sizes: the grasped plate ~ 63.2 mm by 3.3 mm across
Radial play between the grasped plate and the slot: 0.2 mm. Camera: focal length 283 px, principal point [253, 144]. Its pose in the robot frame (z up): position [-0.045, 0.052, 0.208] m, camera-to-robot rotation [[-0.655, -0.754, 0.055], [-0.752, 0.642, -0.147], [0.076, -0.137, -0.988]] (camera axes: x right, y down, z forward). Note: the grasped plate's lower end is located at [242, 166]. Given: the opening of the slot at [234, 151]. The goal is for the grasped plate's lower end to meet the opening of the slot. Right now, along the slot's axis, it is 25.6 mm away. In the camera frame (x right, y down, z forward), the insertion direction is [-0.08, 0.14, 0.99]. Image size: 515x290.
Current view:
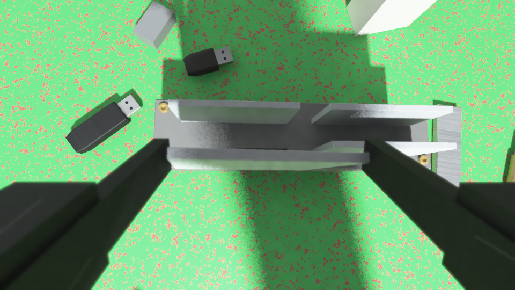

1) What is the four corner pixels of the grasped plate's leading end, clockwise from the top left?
[176, 161], [302, 164], [302, 170], [175, 168]
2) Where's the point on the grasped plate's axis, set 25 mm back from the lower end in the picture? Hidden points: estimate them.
[253, 162]
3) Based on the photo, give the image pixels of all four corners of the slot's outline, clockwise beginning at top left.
[179, 147], [287, 148], [287, 154], [179, 153]
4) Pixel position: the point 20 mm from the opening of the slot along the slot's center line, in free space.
[234, 146]
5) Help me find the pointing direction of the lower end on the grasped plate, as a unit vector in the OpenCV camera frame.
[-0.22, 0.13, 0.97]
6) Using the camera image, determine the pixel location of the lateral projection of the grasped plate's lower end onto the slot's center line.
[234, 145]
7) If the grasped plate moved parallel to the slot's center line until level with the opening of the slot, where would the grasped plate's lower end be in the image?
[240, 169]
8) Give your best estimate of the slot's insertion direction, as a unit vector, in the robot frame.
[0.00, 0.00, -1.00]
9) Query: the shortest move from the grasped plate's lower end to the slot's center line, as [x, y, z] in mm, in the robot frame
[10.4, -4.0, 0.0]
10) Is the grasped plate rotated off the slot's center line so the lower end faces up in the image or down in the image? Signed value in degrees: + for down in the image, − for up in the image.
0
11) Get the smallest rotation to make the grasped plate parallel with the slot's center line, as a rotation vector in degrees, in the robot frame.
[-6, 6, 0]
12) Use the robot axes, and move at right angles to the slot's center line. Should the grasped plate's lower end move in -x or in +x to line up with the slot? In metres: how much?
0.0104 m +x
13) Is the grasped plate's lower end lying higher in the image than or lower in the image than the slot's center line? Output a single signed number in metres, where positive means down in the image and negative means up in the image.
+0.0105
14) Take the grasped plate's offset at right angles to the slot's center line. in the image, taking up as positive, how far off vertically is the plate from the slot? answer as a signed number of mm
-10.5 mm
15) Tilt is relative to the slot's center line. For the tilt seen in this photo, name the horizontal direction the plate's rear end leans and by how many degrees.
Right, 8°
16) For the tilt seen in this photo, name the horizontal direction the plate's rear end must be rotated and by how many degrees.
Left, 8°
